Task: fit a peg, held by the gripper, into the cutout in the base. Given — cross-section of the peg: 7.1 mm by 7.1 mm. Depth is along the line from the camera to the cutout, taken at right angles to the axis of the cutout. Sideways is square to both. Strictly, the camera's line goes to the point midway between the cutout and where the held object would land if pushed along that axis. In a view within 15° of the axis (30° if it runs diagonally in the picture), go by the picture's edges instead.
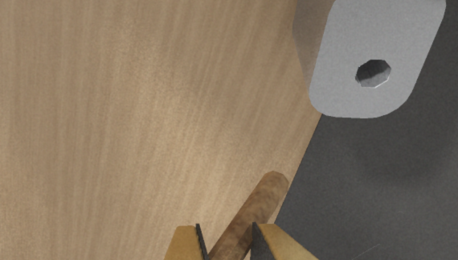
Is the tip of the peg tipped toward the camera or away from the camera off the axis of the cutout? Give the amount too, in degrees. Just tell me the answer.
away, 14°
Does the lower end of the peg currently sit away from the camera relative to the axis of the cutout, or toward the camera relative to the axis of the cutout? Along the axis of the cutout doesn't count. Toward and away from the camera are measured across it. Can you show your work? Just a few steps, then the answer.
Tip at (276, 182), cutout at (373, 73)
Gap along the axis ≈ 13.3 mm
Pushed straight in, it lands at (271, 151)
Its miss has a component of 46.7 px away from the camera
Scale that way ≈ 2.84 px/mm
Offset = 46.7 / 2.84 = 16.4 mm
So: away
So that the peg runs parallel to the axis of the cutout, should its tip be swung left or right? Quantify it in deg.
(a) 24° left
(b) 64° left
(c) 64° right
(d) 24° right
a
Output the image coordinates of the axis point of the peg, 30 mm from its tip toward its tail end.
(230, 250)
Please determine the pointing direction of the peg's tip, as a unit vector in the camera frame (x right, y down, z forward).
[0.56, -0.55, 0.62]
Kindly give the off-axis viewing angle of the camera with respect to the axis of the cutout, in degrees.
36°
